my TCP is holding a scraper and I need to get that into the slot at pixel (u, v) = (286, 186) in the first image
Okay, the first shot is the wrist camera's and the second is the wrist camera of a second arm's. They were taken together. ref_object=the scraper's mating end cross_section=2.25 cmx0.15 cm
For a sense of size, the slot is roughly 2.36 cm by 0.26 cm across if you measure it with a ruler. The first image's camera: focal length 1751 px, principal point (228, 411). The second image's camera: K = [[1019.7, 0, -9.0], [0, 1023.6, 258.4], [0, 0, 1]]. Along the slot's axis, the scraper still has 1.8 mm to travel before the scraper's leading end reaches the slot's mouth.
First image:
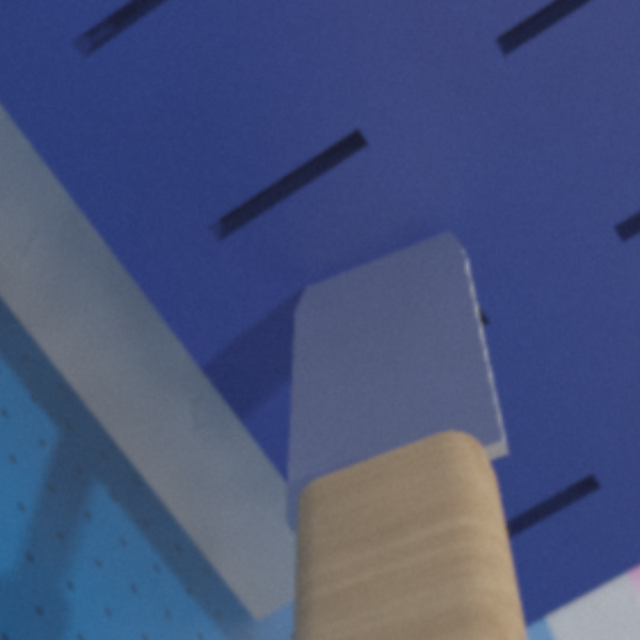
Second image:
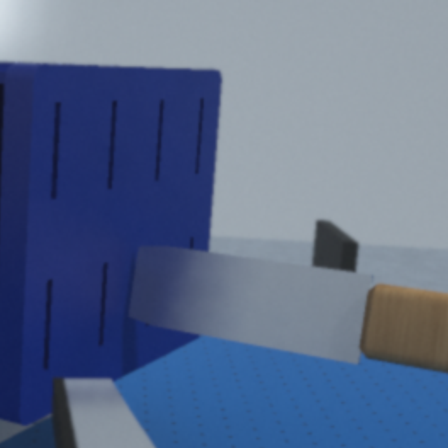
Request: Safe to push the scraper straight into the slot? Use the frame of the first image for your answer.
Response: Not yet. Turn the scraper 11 degrees counterclockwise, as seen from its rear end. Move the scraper 12 mm left and 10 mm to the near side. Then slide it straight in.
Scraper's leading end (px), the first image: (378, 261)
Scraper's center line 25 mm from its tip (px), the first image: (383, 334)
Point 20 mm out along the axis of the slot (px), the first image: (283, 237)
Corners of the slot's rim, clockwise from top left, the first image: (206, 227), (358, 128), (369, 144), (217, 242)
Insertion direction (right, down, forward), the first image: [0.05, -0.42, 0.91]
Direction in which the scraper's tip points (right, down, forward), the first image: [0.05, -0.42, 0.91]
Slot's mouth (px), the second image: (103, 305)
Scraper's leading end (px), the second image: (134, 281)
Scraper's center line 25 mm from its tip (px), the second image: (217, 295)
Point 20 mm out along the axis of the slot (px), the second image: (170, 317)
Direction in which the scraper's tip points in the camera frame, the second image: [-0.83, -0.14, 0.55]
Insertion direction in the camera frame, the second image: [-0.83, -0.14, 0.55]
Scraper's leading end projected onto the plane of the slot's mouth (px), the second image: (128, 280)
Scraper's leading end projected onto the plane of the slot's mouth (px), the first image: (377, 256)
